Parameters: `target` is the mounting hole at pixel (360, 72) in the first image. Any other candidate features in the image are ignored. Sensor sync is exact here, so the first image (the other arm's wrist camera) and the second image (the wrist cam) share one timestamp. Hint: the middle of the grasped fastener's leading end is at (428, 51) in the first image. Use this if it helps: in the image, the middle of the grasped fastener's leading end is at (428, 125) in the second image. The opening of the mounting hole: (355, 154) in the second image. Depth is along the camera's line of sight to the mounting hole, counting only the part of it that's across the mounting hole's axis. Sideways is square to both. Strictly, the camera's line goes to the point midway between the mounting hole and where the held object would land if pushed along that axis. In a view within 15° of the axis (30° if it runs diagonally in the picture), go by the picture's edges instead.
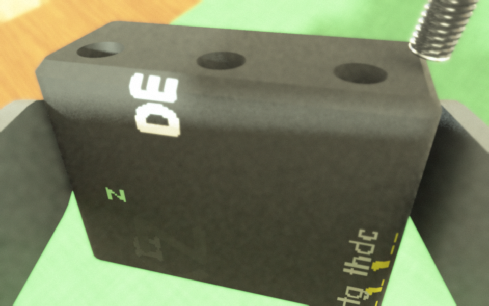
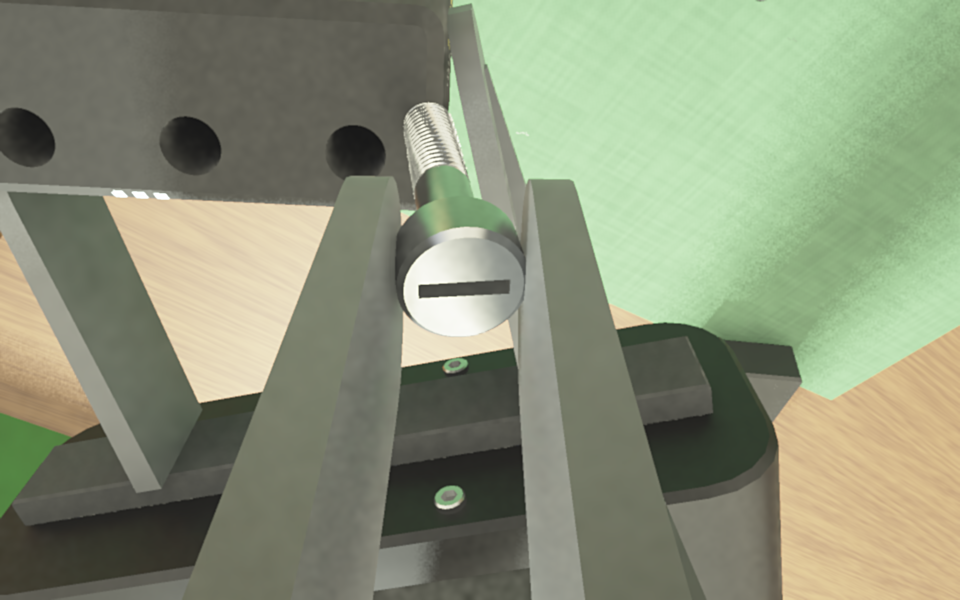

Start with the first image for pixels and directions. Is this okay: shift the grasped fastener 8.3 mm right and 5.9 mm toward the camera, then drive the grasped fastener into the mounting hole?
No. That move goes the wrong way. Swing the grasped fastener's rear end 9 deg left and 6 deg away from the camera, pivoting on its leading end. Move the grasped fastener 8.3 mm left and 5.9 mm toward the camera. Then push it straight in.
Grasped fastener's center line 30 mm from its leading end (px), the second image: (459, 266)
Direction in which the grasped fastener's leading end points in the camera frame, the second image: [-0.14, -0.60, 0.79]
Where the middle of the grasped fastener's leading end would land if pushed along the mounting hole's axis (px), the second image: (428, 119)
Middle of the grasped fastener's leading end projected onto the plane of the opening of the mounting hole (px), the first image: (424, 66)
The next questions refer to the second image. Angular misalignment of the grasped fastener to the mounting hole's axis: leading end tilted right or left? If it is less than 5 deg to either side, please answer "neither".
Left
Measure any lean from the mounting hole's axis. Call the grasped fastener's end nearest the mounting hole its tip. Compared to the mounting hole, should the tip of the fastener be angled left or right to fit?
Right.
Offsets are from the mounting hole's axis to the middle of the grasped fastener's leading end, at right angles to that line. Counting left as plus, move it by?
7.2 mm
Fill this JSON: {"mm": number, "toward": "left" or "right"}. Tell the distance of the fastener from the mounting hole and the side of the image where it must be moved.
{"mm": 7.2, "toward": "left"}
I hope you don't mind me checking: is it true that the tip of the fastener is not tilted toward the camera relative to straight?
No
